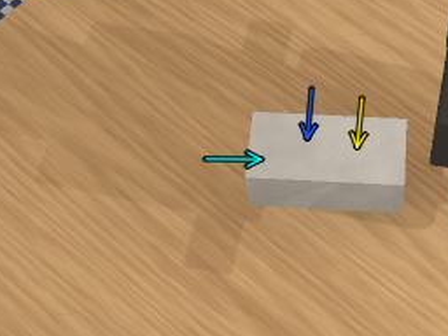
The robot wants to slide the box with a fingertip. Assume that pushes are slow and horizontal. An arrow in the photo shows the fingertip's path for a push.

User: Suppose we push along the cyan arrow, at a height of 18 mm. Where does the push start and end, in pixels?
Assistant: From [205, 158] to [261, 159]

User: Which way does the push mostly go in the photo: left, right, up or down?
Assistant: right

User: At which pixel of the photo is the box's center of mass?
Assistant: [327, 162]

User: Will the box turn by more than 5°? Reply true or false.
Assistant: false
